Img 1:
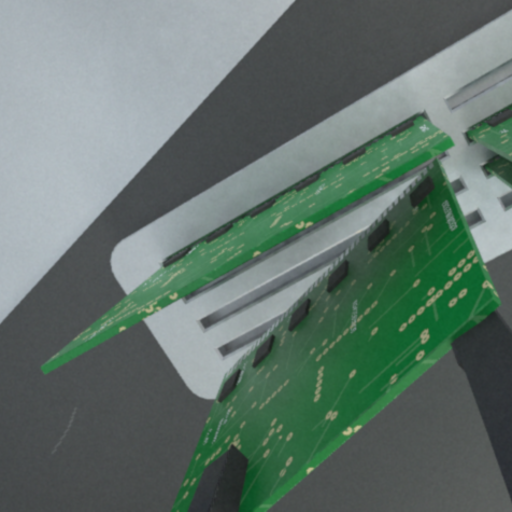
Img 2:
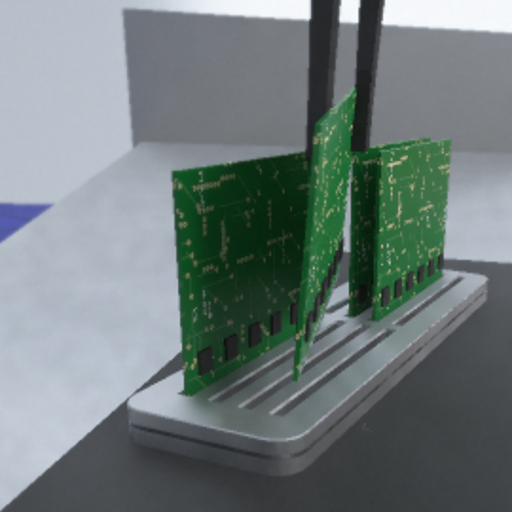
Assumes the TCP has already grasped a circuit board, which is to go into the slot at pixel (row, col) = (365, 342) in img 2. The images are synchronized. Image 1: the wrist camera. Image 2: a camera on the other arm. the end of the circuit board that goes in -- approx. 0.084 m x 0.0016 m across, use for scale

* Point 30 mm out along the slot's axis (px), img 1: (336, 330)
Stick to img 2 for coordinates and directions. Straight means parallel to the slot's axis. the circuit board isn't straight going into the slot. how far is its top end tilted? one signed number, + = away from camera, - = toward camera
-6°
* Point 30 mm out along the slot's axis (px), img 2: (344, 276)
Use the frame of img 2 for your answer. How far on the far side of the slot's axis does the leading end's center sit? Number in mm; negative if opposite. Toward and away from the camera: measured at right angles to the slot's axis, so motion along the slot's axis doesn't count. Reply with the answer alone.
4.0
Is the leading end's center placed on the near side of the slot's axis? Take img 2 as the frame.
No
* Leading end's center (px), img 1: (324, 276)
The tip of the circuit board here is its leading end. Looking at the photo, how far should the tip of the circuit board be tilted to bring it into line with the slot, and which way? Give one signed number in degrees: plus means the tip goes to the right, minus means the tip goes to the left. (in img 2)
5°
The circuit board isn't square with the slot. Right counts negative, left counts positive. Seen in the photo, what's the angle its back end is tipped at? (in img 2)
-5°
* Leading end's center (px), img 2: (318, 322)
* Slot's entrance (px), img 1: (344, 287)
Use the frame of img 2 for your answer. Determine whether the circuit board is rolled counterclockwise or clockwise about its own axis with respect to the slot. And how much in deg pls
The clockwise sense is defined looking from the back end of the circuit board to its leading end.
Counterclockwise, 18 deg
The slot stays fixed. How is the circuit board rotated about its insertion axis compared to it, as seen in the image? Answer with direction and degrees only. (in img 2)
counterclockwise 18 degrees
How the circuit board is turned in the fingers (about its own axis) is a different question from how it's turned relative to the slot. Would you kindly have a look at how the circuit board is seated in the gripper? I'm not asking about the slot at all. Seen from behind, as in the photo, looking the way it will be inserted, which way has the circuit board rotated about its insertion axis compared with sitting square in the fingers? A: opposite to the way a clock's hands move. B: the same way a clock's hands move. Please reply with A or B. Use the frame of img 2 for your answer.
A
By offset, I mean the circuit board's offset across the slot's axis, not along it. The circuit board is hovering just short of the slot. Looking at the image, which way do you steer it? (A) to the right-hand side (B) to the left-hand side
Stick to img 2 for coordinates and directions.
A
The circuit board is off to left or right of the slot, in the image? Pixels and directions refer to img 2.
Left
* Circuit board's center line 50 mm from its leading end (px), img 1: (302, 400)
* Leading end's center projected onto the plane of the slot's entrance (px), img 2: (318, 360)
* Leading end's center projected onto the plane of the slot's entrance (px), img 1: (328, 261)
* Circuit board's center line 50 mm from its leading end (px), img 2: (334, 169)
